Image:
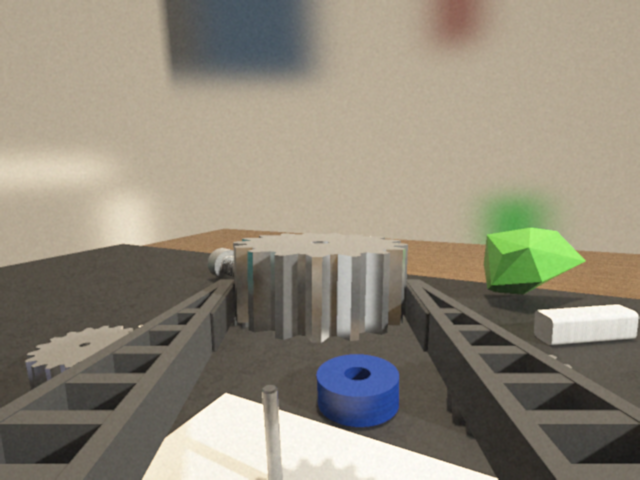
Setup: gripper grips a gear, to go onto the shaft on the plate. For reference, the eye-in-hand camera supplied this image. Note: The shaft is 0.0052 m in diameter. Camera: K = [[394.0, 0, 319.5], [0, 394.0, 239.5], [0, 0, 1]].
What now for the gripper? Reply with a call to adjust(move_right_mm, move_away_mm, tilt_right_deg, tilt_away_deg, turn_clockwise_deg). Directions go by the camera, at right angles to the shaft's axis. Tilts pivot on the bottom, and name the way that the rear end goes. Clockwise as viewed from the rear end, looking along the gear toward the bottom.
adjust(-17.2, 3.7, -3, -3, 0)

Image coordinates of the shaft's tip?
(269, 388)

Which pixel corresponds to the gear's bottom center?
(319, 310)

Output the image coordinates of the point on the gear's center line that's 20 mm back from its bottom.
(320, 246)

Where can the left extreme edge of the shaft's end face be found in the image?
(263, 388)

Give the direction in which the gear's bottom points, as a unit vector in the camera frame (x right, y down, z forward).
[-0.01, 0.99, 0.13]

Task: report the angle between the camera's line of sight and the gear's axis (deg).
72 degrees

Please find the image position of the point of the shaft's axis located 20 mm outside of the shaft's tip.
(265, 330)

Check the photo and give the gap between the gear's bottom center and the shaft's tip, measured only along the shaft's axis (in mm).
27.0 mm

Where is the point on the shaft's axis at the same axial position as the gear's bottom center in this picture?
(264, 309)

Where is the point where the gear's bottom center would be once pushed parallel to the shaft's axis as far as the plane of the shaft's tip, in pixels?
(322, 390)
